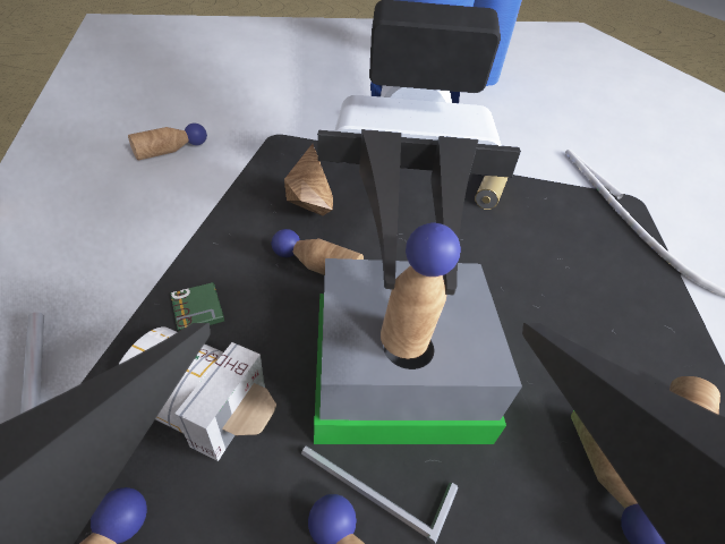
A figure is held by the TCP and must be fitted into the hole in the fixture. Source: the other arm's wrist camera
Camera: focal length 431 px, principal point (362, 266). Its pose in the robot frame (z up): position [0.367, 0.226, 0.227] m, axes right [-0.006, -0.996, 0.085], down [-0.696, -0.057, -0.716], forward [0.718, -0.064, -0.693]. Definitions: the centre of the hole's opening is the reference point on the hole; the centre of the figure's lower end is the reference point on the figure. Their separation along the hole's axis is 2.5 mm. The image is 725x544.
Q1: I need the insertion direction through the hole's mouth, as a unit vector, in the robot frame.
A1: [0.00, 0.00, -1.00]

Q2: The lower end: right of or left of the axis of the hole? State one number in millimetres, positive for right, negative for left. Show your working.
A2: Lower end at (404, 338), hole at (408, 346)
Gap along the axis ≈ 2.5 mm
Pushed straight in, it lands at (403, 341)
Its miss has a component of 6.3 px left
Scale that way ≈ 2.07 px/mm
Offset = 6.3 / 2.07 = 3.0 mm
Answer: -3.0

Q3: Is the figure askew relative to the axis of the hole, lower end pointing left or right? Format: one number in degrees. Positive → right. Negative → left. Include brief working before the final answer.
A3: Lower end at (404, 338)
50 mm back along its center line: (428, 264)
If it were straight, that would be at (422, 264)
The difference has a component of 5.0 px right
At about 2.48 px/mm, that's 5.0 / 2.48 = 2.0 mm
Its tail end leans asin(2.0 / 50) = 2° that way, so its lower end points left
Answer: -2

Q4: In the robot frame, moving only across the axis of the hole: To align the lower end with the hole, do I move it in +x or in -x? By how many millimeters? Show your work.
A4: Move right ≈ 3.0 mm, along [-0.28, -0.96, 0.00]
Move away from the camera ≈ -2.4 mm, along [0.96, -0.28, 0.00]
x: 3.0 × -0.28 + -2.4 × 0.96 = -3.1 mm
Answer: -x, 3.1 mm

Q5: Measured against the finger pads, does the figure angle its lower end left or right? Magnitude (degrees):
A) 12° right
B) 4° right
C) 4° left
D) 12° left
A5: C

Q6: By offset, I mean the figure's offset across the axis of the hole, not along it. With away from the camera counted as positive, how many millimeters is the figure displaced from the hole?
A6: 2.4 mm

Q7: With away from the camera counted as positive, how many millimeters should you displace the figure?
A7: -2.4 mm

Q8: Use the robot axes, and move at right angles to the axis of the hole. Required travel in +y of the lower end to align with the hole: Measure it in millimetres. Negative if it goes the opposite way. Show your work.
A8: Move right ≈ 3.0 mm, along [-0.28, -0.96, 0.00]
Move away from the camera ≈ -2.4 mm, along [0.96, -0.28, 0.00]
y: 3.0 × -0.96 + -2.4 × -0.28 = -2.2 mm
Answer: -2.2

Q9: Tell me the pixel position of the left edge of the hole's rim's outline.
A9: (383, 339)

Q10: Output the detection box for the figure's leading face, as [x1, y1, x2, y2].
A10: [381, 320, 427, 358]

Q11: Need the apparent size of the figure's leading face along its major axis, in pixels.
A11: 47 px

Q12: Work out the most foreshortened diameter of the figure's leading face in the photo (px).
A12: 37 px

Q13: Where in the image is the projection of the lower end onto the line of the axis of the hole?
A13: (409, 343)
